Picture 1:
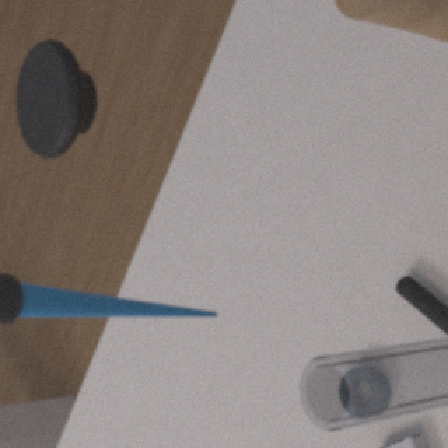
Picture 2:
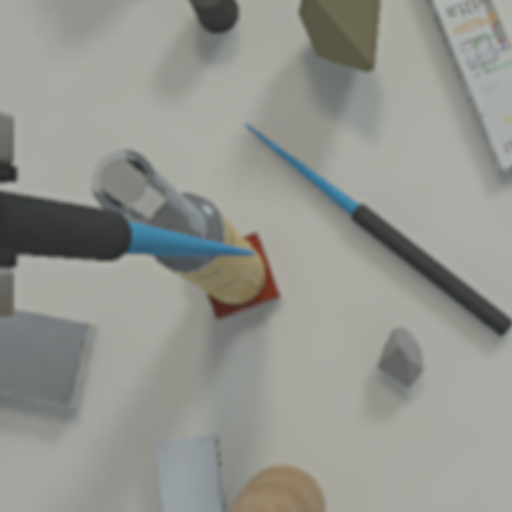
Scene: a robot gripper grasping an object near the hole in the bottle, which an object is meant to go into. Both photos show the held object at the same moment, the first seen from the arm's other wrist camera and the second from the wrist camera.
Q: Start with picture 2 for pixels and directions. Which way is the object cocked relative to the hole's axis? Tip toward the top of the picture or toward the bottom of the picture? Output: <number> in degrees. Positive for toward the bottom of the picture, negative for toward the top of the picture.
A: -6
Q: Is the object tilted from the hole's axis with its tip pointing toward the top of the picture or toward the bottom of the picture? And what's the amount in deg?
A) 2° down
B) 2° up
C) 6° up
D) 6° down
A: C
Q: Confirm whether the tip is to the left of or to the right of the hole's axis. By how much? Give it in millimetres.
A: Right, 26.4 mm
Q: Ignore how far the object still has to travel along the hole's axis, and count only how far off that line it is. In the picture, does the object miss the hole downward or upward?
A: It misses downward in the picture.
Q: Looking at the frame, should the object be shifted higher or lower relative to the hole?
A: Higher
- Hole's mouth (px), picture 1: (326, 393)
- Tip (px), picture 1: (215, 314)
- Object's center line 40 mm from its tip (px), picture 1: (67, 303)
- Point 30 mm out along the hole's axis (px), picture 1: (190, 418)
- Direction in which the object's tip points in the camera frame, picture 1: [0.64, -0.01, 0.77]
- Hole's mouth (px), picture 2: (123, 181)
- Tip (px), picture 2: (252, 253)
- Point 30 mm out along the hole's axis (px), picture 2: (72, 140)
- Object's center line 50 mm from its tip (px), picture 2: (118, 237)
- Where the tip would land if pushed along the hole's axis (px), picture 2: (253, 254)
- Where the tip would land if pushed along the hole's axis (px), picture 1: (220, 314)
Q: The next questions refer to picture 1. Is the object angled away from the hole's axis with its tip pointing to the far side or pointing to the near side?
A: Far side
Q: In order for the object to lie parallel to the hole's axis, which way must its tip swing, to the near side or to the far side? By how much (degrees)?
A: Near side, 15°
